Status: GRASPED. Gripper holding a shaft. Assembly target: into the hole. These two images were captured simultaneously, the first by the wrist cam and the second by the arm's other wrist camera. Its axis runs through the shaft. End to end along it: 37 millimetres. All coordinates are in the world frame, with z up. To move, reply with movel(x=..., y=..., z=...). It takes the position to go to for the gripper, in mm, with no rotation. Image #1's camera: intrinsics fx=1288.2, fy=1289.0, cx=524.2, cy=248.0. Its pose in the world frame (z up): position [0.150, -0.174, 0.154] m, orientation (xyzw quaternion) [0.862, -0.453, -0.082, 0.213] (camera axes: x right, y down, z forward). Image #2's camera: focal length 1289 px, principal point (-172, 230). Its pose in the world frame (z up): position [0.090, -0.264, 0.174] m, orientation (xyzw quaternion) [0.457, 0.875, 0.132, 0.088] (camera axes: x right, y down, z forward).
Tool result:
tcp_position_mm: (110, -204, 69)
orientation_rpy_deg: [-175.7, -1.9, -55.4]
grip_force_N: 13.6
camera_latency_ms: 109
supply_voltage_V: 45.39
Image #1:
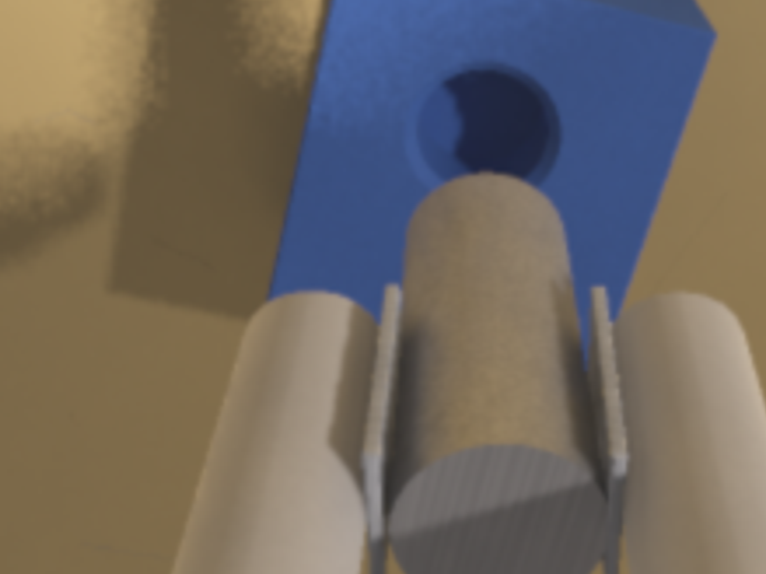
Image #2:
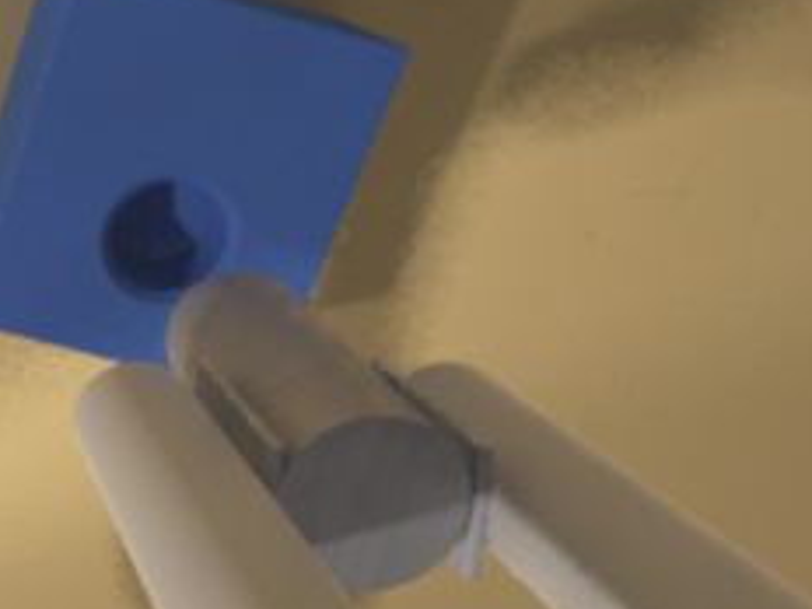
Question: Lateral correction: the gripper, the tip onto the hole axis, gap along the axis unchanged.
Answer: movel(x=110, y=-205, z=69)
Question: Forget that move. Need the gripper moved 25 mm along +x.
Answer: movel(x=135, y=-204, z=69)
